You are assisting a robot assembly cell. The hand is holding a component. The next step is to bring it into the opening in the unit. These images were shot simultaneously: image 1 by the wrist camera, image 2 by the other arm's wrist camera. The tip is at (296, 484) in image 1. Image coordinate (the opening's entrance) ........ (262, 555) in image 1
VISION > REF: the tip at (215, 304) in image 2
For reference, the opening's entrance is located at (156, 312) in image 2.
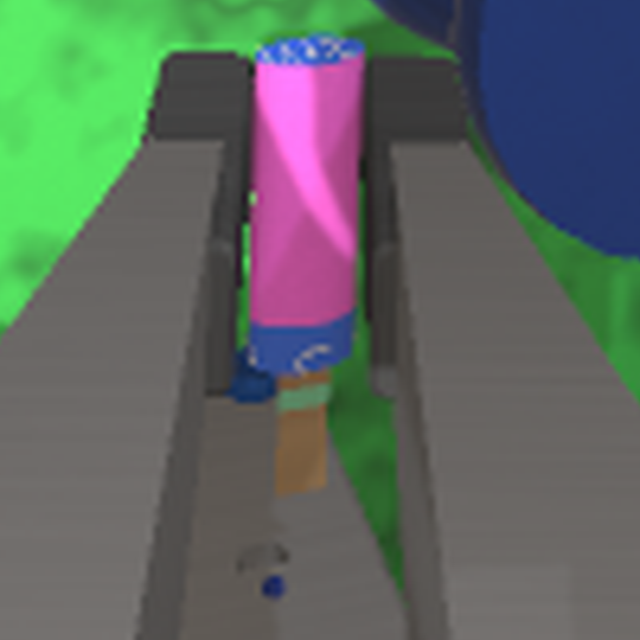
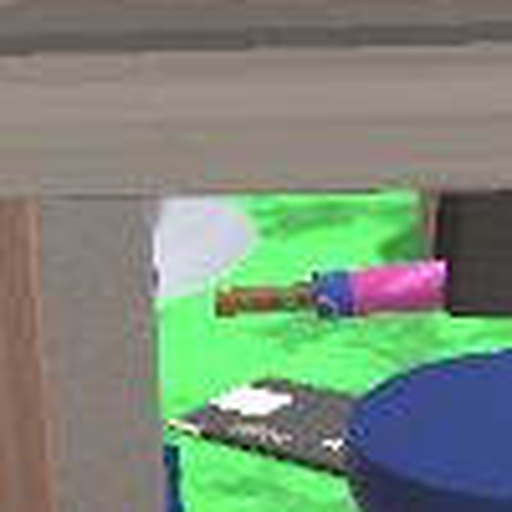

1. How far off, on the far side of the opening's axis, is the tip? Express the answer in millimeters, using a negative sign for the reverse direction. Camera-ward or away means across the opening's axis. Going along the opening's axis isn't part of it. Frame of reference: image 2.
-2.9

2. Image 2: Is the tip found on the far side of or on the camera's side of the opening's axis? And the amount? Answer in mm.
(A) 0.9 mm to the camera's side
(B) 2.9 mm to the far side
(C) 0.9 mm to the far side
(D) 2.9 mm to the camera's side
D

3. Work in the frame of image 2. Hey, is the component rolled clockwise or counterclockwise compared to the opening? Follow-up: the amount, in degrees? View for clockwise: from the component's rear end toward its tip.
Can't tell exactly from this view: somewhere between 28° clockwise and 4° counterclockwise. A closer look or another angle would help.
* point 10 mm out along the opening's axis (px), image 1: (262, 445)
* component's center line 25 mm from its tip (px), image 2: (425, 286)
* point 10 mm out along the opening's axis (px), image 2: (239, 308)
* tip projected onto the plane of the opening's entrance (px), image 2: (156, 307)
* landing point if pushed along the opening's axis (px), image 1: (296, 561)

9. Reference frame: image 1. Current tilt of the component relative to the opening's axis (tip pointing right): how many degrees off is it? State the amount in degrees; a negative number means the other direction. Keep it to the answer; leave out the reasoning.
-1
